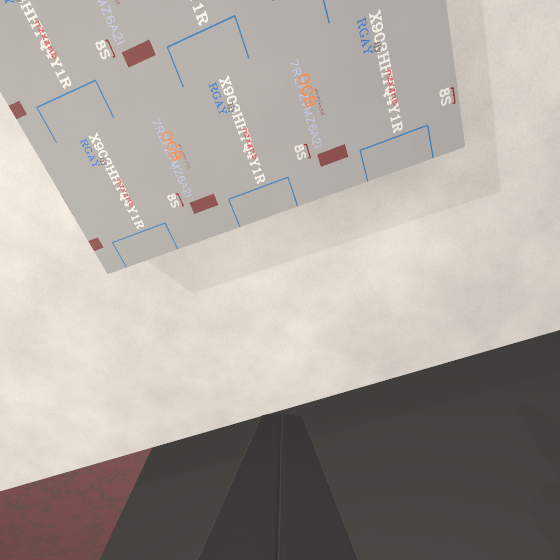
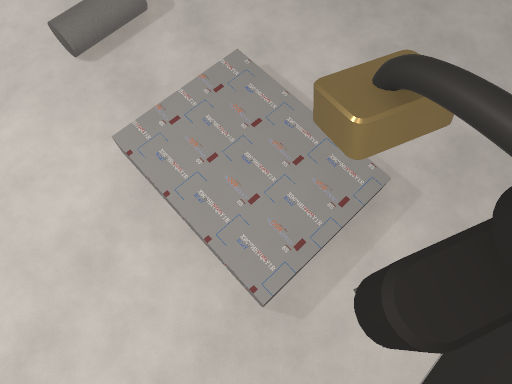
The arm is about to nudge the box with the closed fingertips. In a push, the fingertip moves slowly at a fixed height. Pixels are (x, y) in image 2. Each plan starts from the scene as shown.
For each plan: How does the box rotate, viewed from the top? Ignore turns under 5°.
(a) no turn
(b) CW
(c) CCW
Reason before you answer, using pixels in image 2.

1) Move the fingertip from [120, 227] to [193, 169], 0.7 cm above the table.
Center of mass: [248, 164]
Looking along the push, its line passes 3.5 cm left of the center of mass.
Pushing on the left turns it clockwise.
Answer: b

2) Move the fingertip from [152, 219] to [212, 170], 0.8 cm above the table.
Center of mass: [248, 164]
Looking along the push, its line passes 2.2 cm left of the center of mass.
Pushing on the left turns it clockwise.
Answer: b
